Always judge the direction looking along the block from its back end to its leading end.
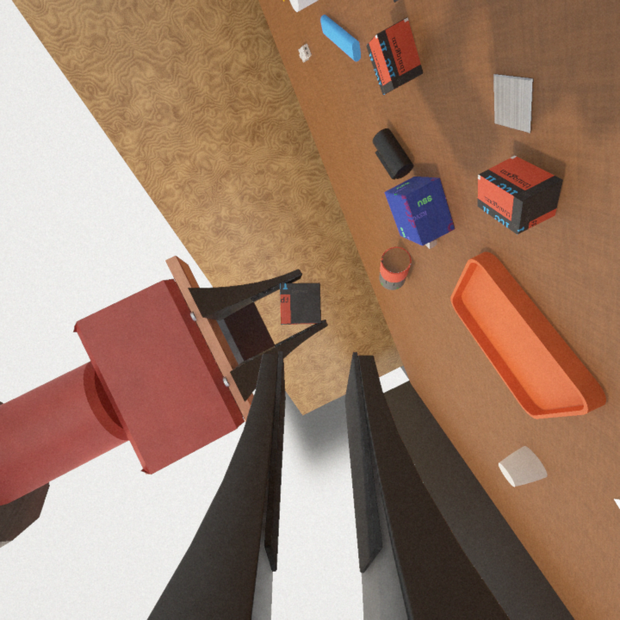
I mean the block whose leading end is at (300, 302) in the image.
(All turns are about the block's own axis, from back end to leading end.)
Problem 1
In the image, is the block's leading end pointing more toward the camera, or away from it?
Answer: toward
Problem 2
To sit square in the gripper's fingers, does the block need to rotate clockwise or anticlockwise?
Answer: clockwise
